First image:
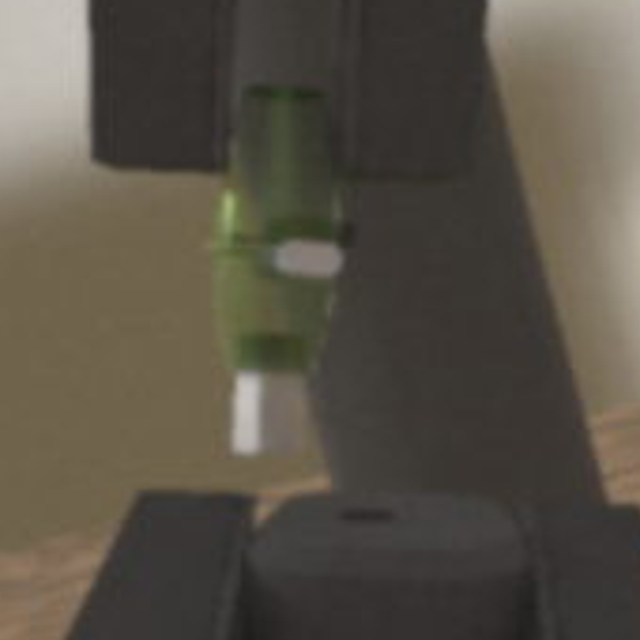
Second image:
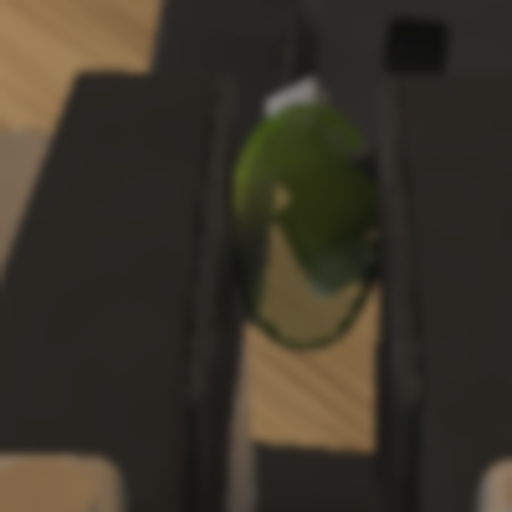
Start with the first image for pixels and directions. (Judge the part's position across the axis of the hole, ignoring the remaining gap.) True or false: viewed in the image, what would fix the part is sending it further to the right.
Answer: True
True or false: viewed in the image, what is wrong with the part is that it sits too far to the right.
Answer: False
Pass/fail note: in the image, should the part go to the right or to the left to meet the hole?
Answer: To the right
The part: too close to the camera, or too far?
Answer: Too close
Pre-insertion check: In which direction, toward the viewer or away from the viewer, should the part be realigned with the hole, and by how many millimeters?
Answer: Away from the viewer, 2.6 mm
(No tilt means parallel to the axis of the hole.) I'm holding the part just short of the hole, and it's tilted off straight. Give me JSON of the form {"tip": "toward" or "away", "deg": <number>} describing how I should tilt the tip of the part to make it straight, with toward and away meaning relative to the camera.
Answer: {"tip": "away", "deg": 6.8}
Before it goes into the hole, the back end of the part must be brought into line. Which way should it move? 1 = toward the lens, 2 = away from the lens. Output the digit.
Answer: 1
